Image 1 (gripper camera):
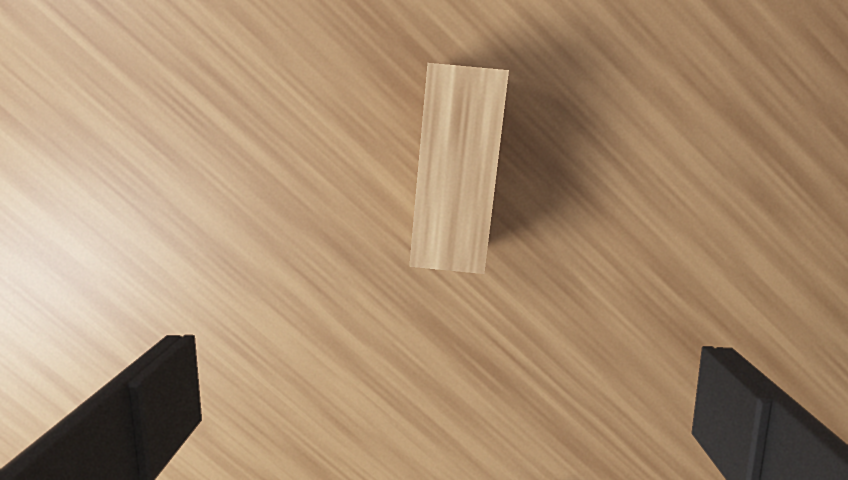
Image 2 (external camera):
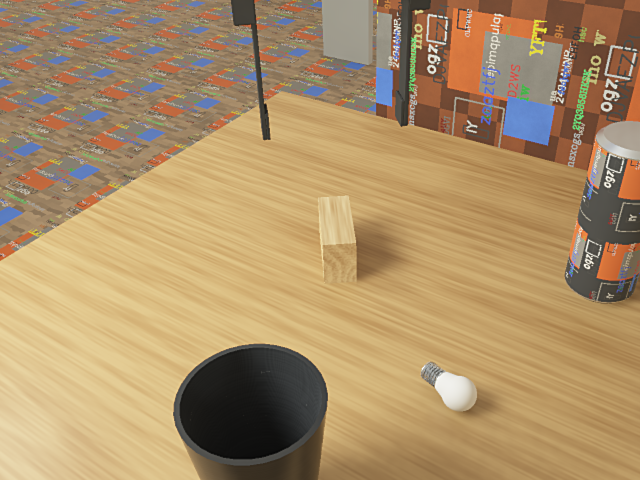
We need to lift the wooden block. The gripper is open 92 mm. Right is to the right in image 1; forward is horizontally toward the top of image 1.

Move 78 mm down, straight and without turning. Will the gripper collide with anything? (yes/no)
no

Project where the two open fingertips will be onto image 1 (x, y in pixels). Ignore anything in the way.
[301, 267] and [591, 272]

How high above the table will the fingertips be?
61 mm

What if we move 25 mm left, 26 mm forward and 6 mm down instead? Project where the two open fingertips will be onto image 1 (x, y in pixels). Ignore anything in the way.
[70, 233] and [556, 241]

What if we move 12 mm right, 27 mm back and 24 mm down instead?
[299, 437] and [692, 448]
